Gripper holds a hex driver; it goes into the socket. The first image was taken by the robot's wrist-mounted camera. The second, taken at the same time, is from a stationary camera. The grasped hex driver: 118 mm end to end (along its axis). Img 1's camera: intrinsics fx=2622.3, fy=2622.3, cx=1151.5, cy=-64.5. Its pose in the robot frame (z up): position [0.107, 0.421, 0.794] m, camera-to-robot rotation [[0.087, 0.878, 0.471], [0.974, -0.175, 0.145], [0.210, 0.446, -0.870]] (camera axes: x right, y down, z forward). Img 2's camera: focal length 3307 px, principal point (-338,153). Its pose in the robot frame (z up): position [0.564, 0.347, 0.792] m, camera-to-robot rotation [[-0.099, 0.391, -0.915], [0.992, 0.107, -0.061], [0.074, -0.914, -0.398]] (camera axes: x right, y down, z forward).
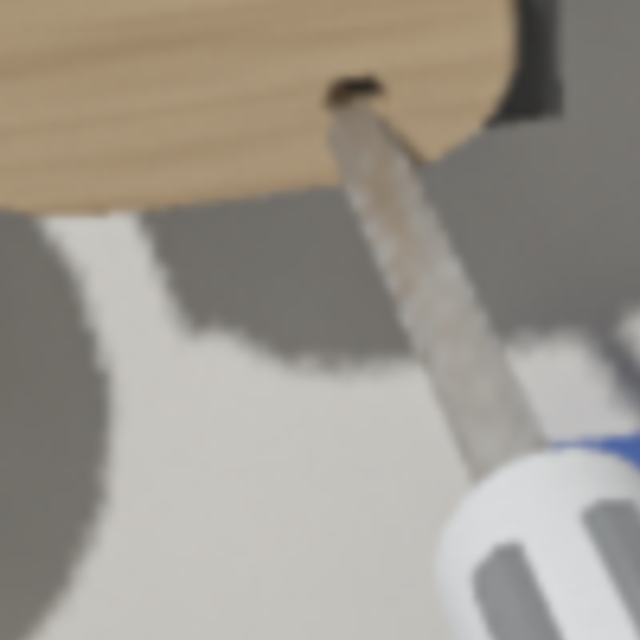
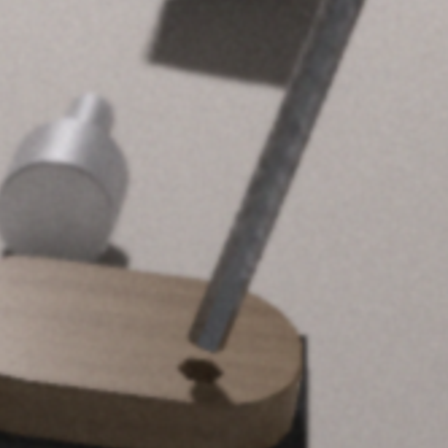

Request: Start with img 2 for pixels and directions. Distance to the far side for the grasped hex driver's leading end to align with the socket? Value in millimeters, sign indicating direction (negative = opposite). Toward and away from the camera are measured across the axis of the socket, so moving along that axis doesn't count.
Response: 0
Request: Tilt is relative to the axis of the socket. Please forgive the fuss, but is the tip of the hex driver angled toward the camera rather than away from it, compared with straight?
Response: Yes
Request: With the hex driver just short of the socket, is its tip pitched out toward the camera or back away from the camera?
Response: Out toward the camera
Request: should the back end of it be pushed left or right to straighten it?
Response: left
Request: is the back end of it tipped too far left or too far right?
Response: right
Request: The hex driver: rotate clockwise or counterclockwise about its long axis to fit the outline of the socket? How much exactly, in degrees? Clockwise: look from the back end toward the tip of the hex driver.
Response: Can't tell exactly from this view: probably between 22.0° clockwise and 8.0° counterclockwise. I'd look again from closer, or from another side.
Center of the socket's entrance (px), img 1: (358,103)
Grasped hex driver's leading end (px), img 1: (356,130)
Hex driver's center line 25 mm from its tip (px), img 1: (414,255)
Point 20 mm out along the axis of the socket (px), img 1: (348,275)
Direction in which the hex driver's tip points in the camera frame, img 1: [-0.42, -0.26, 0.87]
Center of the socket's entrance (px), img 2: (200,370)
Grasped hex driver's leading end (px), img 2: (204,345)
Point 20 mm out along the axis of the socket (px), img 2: (223,227)
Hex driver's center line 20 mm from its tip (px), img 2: (265,193)
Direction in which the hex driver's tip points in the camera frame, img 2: [-0.32, 0.91, 0.27]
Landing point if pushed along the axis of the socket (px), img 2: (200,369)
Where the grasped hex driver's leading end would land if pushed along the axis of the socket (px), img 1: (358,102)
